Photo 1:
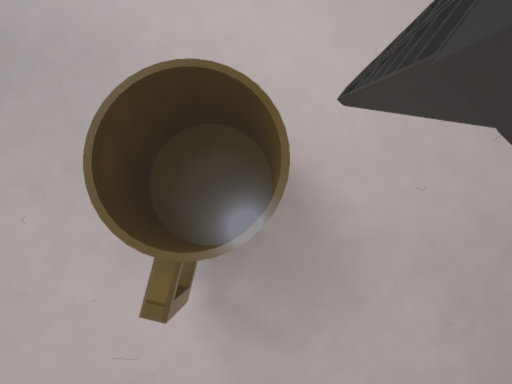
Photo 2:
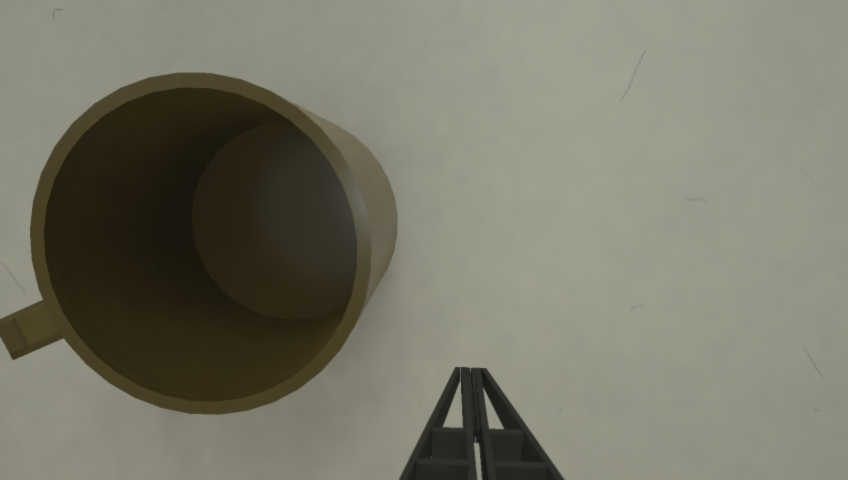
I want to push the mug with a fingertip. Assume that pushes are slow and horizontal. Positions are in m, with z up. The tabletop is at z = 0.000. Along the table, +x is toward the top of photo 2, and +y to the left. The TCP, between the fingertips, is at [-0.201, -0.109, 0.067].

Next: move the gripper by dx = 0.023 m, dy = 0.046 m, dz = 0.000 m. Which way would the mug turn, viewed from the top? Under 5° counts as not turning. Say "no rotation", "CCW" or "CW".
no rotation

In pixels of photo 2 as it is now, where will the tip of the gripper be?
[303, 292]
